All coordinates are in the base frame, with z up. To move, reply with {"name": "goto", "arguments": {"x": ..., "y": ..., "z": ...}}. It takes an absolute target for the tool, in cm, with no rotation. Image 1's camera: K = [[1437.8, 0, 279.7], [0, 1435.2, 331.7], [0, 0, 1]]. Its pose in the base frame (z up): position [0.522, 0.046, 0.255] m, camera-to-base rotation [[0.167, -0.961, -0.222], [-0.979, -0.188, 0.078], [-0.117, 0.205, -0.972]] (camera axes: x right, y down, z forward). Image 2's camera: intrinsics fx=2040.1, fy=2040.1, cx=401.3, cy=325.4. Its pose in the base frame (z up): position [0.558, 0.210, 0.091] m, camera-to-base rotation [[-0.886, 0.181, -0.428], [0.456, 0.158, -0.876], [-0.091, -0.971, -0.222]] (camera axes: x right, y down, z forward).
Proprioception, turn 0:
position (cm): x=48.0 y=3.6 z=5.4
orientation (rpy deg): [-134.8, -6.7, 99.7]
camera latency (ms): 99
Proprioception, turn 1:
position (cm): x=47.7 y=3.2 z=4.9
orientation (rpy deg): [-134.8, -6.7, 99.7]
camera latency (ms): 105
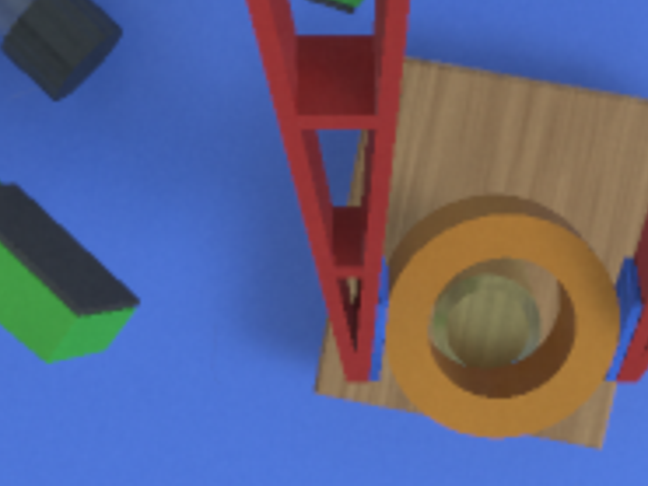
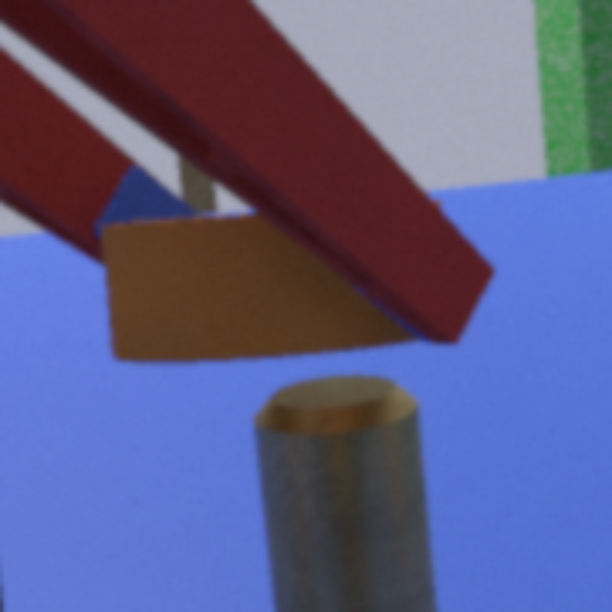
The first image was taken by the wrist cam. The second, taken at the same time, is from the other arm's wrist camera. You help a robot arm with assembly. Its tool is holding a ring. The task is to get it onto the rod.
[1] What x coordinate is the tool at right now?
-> 47.7
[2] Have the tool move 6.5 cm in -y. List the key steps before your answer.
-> Now at x=47.7 y=3.2 z=4.9
Move by x=0.0 y=-6.5 z=0.0
x: 47.7 + 0.0 = 47.7
y: 3.2 - 6.5 = -3.3
z: 4.9 + 0.0 = 4.9
Answer: {"name": "goto", "arguments": {"x": 47.7, "y": -3.3, "z": 4.9}}
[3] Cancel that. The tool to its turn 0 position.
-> {"name": "goto", "arguments": {"x": 48.0, "y": 3.6, "z": 5.4}}
